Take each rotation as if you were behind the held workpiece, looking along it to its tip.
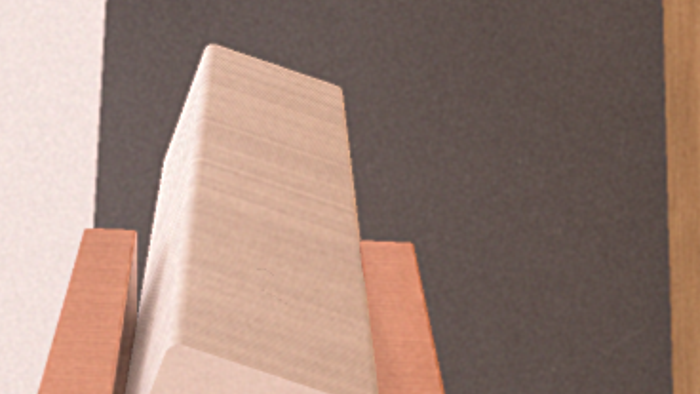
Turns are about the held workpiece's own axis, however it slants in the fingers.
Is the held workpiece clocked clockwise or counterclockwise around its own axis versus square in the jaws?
clockwise

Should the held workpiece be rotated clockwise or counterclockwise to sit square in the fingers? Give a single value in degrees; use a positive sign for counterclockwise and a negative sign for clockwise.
17
